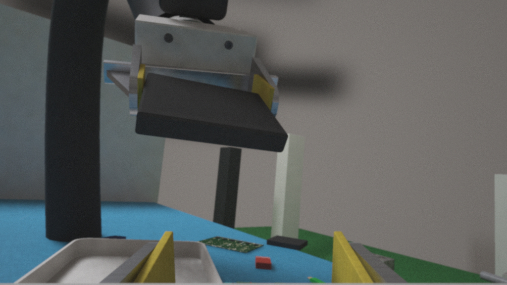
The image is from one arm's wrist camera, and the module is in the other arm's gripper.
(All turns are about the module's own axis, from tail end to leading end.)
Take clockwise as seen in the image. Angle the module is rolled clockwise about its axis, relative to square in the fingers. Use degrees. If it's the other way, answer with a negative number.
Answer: +6.1
